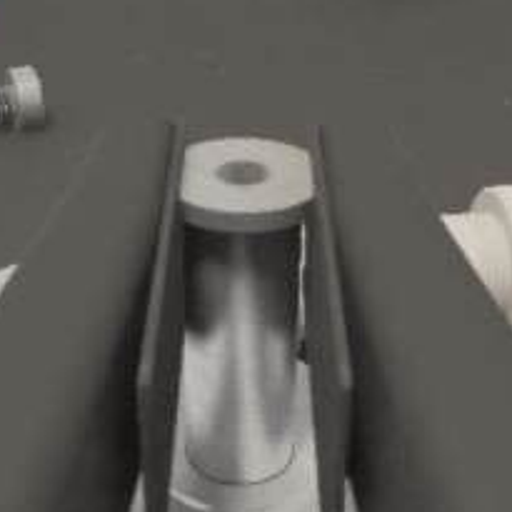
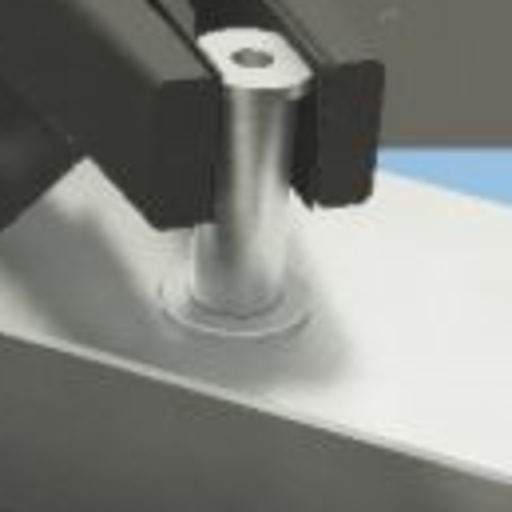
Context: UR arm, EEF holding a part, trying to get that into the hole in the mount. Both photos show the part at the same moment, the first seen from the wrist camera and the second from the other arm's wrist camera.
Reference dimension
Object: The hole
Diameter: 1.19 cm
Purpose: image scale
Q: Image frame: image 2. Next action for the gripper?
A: It's lined up and straight, so push it straight in.
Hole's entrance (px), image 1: (240, 447)
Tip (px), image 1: (240, 445)
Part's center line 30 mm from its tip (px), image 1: (243, 200)
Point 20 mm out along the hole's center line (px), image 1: (241, 291)
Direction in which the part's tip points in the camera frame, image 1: [-0.01, 0.89, 0.46]
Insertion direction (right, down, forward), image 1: [-0.01, 0.89, 0.46]
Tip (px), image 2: (236, 291)
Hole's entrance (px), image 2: (236, 292)
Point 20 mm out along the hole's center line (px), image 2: (246, 153)
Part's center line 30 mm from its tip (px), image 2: (250, 80)
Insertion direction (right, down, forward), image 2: [-0.14, 0.85, 0.51]
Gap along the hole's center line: 0.2 mm
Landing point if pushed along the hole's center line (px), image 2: (236, 292)
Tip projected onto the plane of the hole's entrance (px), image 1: (240, 447)
